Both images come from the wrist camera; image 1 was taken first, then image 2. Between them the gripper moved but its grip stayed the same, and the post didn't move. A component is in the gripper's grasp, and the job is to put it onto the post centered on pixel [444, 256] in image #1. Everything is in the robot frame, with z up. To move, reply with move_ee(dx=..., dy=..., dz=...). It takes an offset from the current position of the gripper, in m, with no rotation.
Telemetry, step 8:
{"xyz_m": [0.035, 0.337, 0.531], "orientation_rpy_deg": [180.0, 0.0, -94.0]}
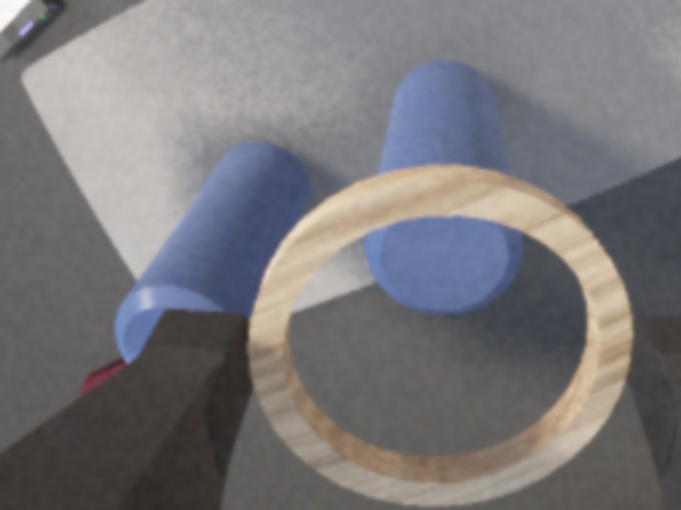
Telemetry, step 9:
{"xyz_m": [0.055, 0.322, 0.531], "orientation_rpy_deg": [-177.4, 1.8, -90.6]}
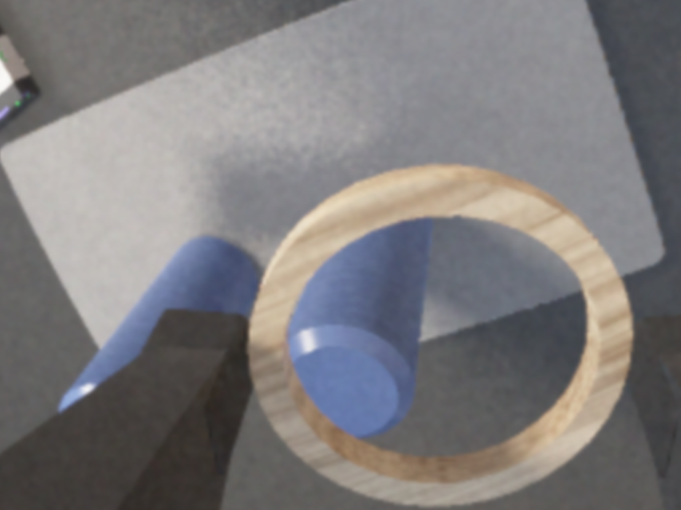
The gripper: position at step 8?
[0.035, 0.337, 0.531]
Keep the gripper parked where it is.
move_ee(dx=0.000, dy=0.000, dz=0.000)
